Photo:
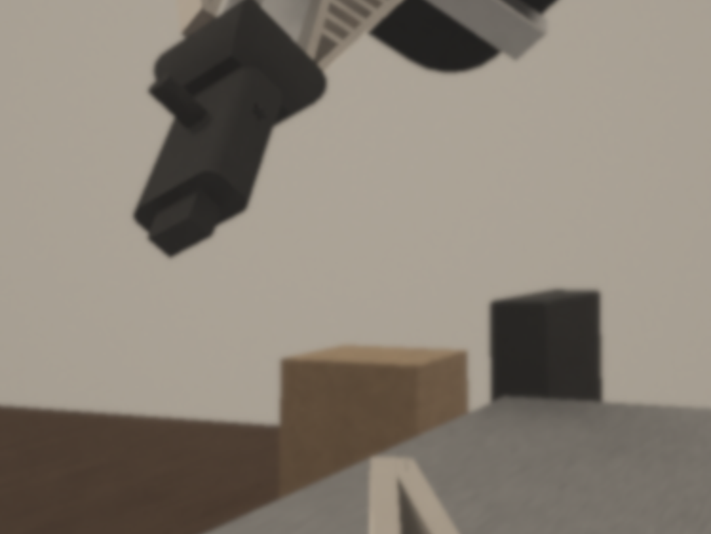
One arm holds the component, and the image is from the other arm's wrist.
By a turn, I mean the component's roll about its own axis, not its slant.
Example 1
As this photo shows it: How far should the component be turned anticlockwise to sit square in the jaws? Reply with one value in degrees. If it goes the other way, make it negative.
14
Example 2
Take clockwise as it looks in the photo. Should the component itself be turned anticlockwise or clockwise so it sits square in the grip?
anticlockwise
